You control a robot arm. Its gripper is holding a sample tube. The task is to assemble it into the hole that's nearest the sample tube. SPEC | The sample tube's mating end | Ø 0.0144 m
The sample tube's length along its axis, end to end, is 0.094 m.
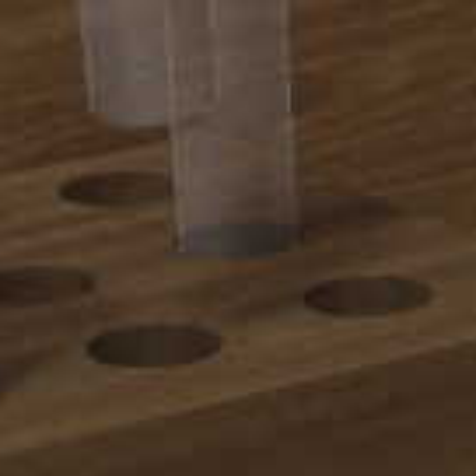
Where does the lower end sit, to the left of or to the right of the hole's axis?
right

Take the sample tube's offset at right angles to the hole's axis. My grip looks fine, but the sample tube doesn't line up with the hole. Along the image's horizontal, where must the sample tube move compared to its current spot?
To the left of it.

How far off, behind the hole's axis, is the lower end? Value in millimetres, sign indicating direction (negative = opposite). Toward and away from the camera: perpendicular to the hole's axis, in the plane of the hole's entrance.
1

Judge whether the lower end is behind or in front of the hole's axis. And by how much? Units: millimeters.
1 mm behind

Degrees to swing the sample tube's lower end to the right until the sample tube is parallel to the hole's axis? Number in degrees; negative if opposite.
-2
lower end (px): (156, 110)
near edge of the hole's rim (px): (155, 368)
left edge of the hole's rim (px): (85, 349)
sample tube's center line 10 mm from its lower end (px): (147, 22)
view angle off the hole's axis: 72°
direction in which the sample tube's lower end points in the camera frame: [0.06, 0.84, 0.54]
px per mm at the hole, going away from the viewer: 2.8
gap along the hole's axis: 27 mm
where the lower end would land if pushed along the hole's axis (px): (170, 342)
